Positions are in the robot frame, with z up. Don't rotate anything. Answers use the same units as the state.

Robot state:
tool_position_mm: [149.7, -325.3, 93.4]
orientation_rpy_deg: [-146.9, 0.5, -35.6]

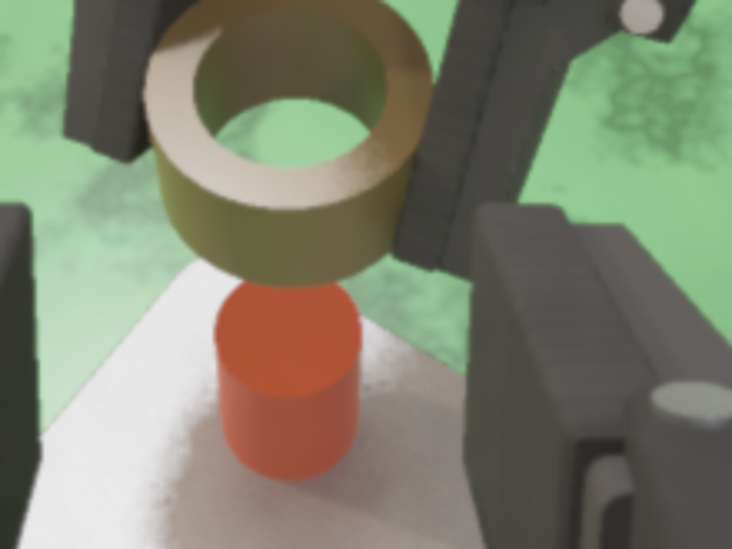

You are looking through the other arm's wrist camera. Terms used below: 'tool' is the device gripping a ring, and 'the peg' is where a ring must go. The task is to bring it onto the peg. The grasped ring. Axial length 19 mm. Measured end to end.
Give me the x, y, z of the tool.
[149.7, -325.3, 93.4]
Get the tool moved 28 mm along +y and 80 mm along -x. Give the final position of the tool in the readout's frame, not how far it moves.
[69.7, -297.3, 93.4]
